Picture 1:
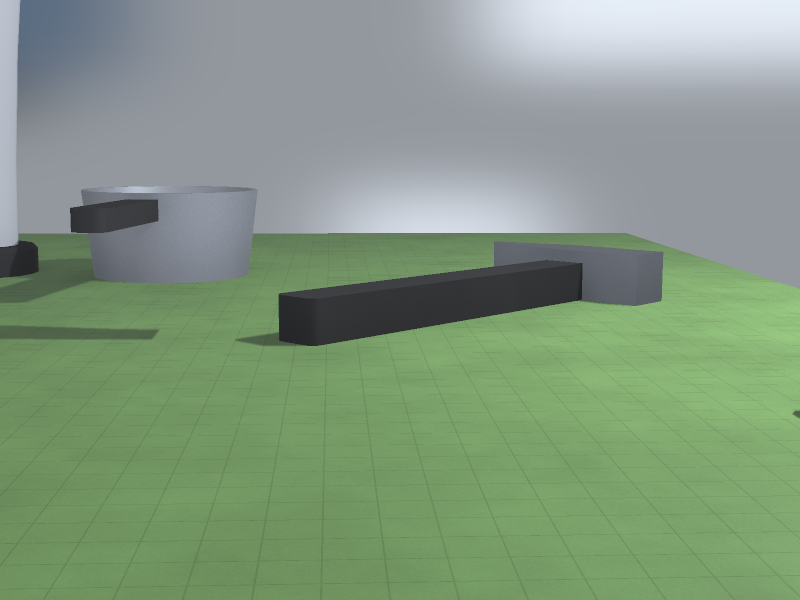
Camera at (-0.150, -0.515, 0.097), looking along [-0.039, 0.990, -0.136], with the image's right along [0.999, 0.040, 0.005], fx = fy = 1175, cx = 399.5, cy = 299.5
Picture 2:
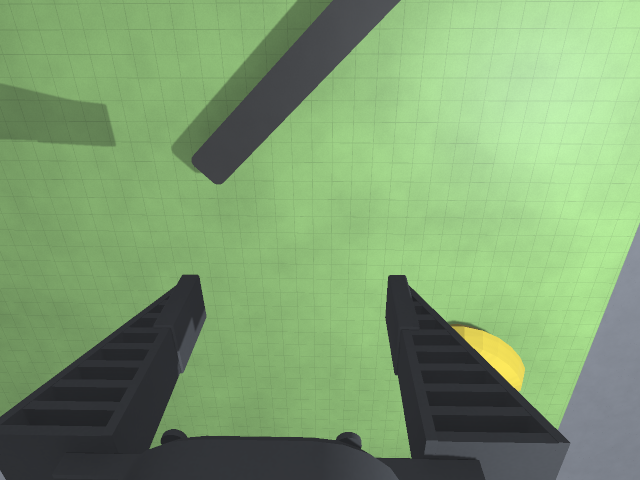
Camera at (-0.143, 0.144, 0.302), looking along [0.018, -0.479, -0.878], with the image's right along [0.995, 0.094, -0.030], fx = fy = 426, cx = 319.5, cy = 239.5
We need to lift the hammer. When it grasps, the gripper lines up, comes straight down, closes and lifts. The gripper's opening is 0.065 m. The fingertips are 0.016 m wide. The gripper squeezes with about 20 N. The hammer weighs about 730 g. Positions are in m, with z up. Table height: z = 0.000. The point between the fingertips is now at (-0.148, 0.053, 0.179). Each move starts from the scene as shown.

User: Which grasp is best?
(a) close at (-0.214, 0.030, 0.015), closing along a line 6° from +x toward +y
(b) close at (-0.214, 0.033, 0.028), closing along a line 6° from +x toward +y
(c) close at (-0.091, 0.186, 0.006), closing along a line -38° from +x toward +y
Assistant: (c)

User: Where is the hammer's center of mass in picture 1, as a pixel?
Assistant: (569, 274)

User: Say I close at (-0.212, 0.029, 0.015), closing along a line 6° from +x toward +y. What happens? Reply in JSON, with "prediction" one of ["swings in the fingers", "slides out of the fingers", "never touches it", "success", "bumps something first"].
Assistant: {"prediction": "slides out of the fingers"}

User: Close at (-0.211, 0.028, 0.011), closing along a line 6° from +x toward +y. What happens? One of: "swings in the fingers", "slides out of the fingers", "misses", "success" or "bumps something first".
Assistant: slides out of the fingers

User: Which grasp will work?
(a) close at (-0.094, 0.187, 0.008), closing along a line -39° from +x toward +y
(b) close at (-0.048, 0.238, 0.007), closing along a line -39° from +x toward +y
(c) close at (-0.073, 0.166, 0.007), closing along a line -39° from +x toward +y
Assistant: (a)

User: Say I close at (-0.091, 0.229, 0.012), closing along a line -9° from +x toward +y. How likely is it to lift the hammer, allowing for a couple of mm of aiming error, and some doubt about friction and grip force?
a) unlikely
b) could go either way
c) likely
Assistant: a

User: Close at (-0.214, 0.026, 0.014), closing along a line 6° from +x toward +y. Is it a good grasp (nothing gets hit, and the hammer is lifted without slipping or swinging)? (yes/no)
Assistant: no

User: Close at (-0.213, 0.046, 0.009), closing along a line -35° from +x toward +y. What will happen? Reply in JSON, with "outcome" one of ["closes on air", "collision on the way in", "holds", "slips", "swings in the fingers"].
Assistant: {"outcome": "swings in the fingers"}
